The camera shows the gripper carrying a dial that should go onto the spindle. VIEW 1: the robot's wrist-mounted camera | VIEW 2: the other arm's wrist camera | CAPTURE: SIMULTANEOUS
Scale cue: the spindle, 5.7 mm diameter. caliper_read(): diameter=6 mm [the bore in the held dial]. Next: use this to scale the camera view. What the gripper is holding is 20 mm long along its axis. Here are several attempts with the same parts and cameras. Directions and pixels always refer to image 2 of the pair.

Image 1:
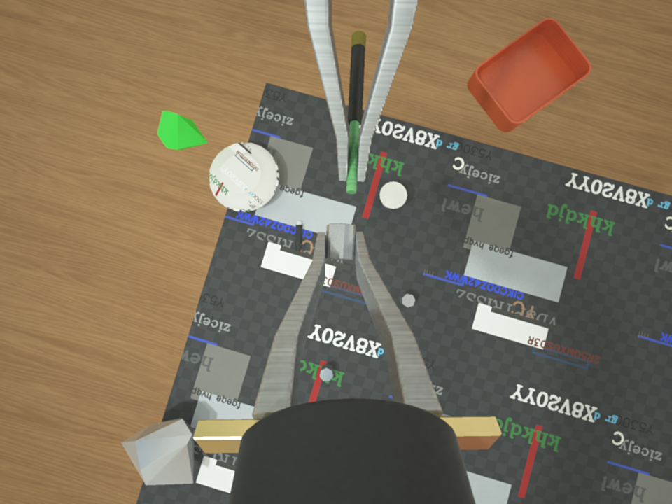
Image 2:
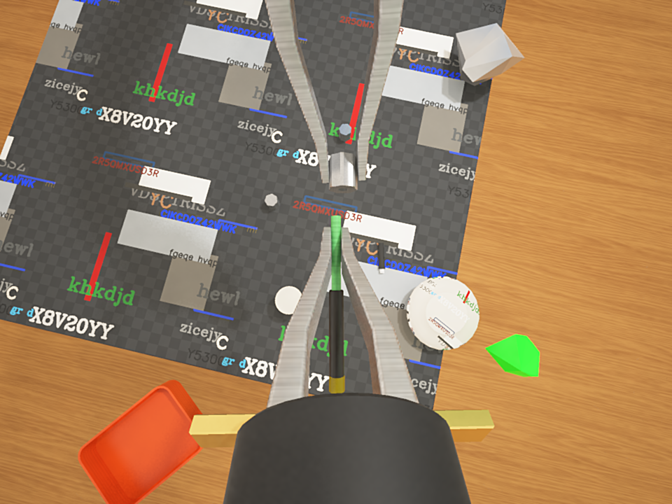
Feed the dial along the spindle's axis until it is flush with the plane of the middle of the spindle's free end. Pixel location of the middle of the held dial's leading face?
(343, 218)

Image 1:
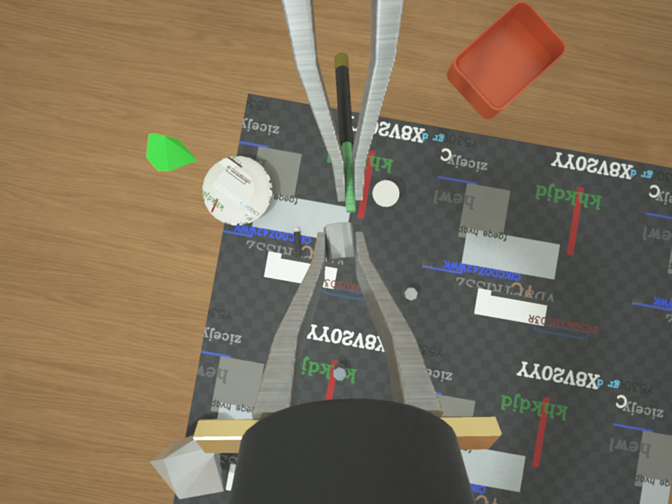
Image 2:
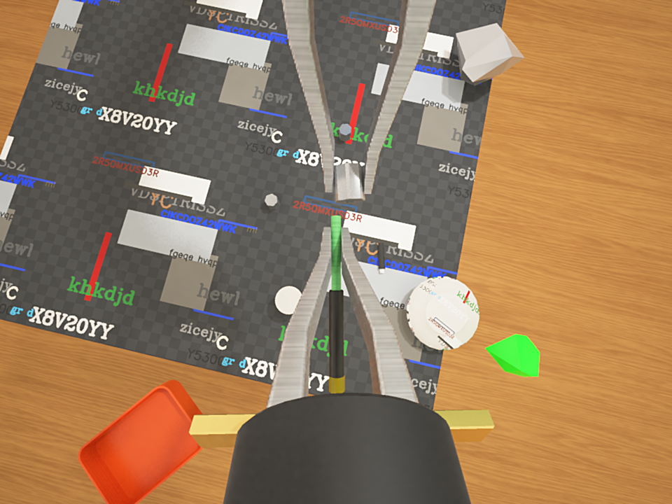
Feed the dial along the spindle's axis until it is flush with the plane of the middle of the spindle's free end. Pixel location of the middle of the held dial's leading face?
(350, 216)

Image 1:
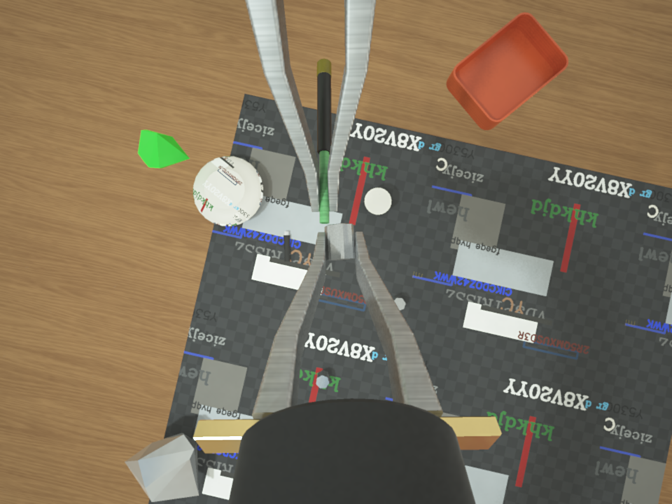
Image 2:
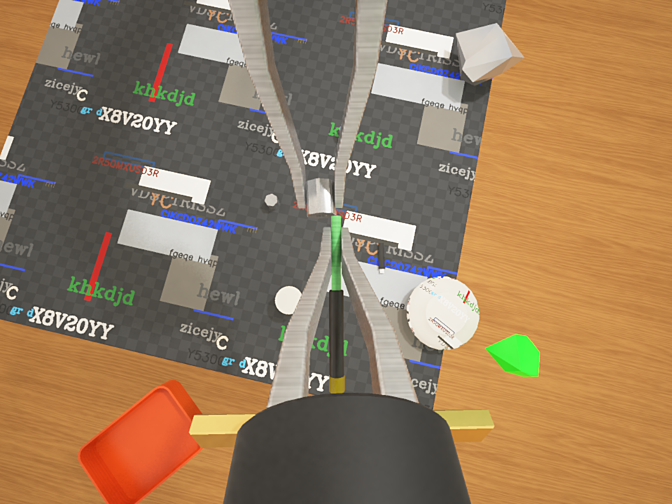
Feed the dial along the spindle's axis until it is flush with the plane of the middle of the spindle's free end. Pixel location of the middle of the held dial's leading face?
(321, 217)

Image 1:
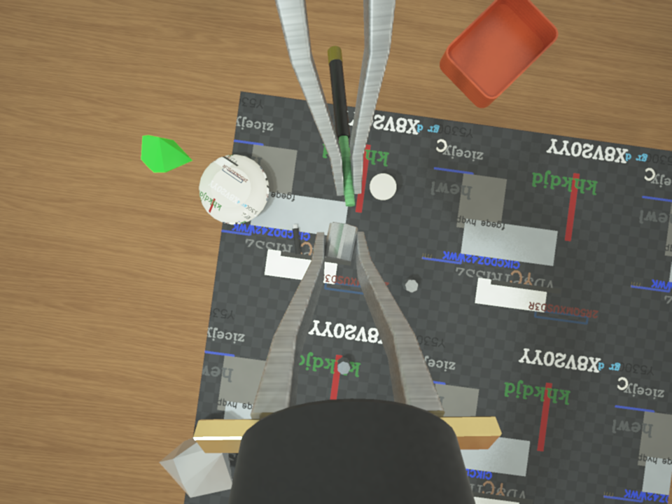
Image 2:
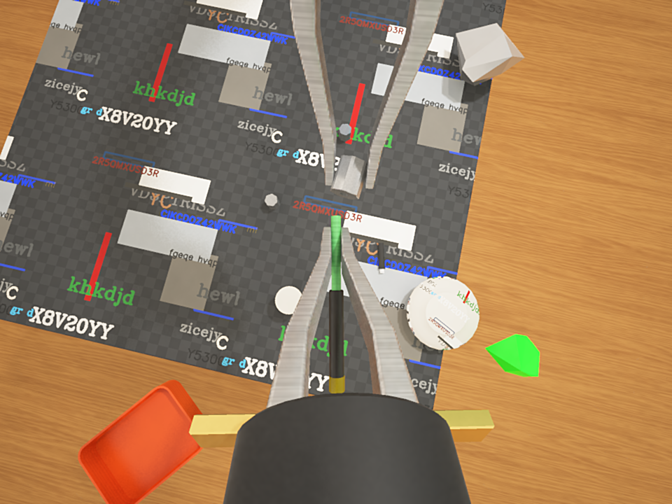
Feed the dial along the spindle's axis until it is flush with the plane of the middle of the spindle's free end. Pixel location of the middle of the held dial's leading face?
(344, 215)

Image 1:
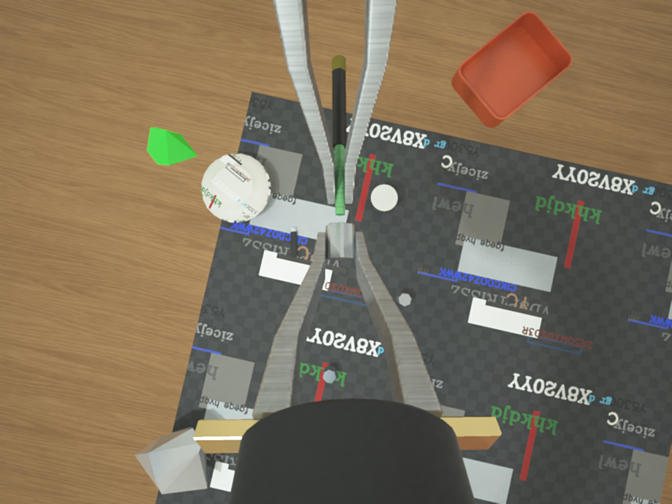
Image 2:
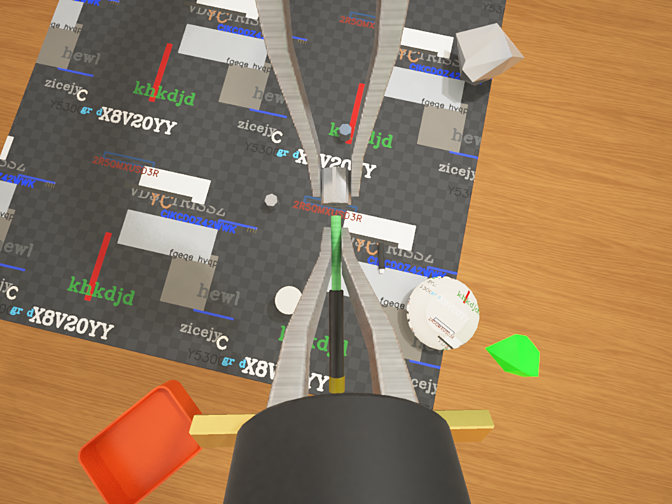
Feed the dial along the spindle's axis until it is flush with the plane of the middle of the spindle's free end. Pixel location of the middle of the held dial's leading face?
(335, 216)
